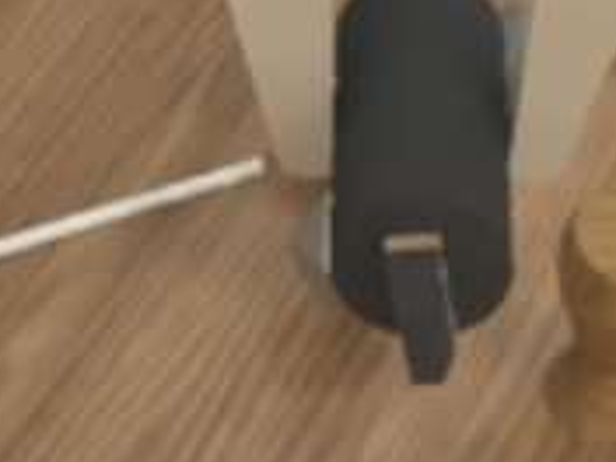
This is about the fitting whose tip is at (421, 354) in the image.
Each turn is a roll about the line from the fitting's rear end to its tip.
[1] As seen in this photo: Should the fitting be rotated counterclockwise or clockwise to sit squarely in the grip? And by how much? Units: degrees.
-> clockwise, 10°

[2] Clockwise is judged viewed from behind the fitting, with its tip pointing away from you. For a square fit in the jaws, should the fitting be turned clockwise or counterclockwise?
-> counterclockwise

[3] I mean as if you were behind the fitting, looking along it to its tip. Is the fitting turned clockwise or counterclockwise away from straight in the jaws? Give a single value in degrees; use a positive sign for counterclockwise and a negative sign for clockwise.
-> -10
